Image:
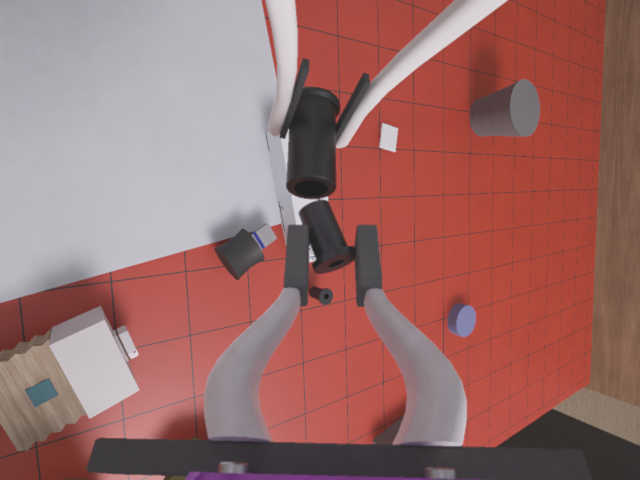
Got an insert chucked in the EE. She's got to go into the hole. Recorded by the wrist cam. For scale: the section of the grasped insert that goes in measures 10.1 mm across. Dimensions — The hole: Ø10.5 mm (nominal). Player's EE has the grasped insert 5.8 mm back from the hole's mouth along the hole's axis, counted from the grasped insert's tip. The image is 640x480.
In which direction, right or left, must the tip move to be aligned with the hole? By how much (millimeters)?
1.0 mm left
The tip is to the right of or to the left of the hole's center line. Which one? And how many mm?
1.0 mm right
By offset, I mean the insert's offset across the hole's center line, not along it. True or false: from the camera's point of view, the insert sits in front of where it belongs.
False
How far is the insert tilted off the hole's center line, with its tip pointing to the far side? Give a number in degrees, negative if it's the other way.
3
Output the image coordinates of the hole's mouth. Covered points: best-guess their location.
(311, 188)
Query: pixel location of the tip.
(313, 208)
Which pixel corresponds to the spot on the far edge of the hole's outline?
(311, 196)
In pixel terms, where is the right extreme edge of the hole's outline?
(328, 189)
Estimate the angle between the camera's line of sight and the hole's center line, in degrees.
62
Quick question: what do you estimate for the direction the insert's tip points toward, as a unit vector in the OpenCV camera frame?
[-0.35, -0.86, 0.37]
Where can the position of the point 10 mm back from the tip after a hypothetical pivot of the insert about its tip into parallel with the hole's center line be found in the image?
(313, 239)
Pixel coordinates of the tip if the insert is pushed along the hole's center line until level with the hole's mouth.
(314, 191)
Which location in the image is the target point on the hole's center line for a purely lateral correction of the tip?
(310, 206)
